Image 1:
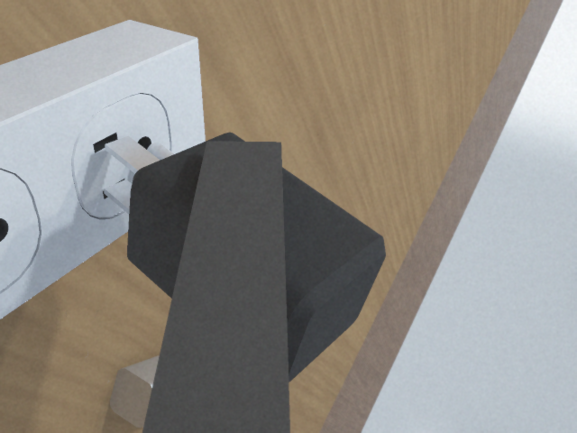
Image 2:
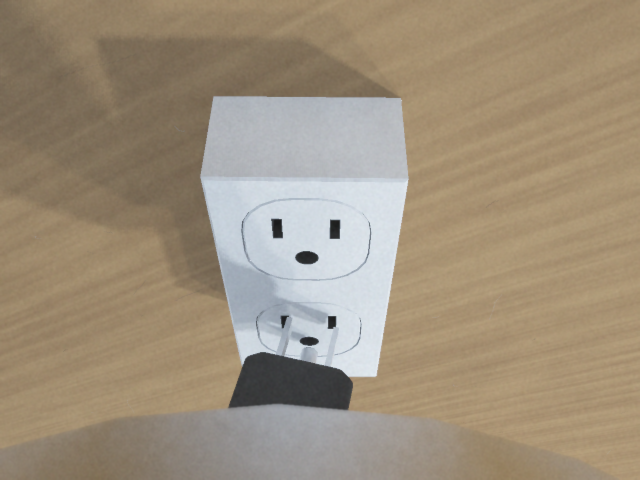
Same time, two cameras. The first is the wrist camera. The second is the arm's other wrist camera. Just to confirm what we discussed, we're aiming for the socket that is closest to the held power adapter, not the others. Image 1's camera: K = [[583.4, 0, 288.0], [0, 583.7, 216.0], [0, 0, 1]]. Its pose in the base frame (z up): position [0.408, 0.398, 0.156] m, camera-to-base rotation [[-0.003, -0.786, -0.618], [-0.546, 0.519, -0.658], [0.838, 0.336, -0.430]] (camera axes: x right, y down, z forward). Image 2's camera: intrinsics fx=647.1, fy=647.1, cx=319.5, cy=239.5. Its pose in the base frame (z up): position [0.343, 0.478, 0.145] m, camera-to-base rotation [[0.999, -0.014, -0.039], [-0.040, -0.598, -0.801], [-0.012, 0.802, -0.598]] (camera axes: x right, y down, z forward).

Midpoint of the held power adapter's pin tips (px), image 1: (132, 157)
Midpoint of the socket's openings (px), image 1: (126, 157)
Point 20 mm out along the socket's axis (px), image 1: (189, 182)
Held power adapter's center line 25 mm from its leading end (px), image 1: (205, 214)
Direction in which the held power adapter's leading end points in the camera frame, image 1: [-0.74, -0.55, 0.38]
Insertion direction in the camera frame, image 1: [-0.84, -0.34, 0.43]
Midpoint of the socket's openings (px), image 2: (308, 331)
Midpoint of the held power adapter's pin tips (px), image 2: (311, 339)
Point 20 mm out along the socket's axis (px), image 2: (307, 399)
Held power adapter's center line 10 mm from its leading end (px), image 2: (303, 369)
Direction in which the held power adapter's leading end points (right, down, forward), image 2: [0.21, -0.70, 0.68]
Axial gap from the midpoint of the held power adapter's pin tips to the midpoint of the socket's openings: 2.4 mm
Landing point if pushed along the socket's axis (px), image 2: (311, 331)
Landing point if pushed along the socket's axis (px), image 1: (125, 154)
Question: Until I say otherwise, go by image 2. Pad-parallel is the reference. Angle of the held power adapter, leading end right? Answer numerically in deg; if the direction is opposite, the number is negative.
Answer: 14
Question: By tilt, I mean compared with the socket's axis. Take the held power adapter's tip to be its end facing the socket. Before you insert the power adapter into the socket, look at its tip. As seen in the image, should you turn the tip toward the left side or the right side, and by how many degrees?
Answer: The left side, 12 degrees
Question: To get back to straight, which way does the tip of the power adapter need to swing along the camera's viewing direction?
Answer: Toward the camera
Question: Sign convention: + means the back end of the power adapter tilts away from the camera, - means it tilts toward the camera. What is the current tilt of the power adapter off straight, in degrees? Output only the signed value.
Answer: -7
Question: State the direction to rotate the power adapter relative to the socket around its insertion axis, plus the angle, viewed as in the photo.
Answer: counterclockwise, 3°
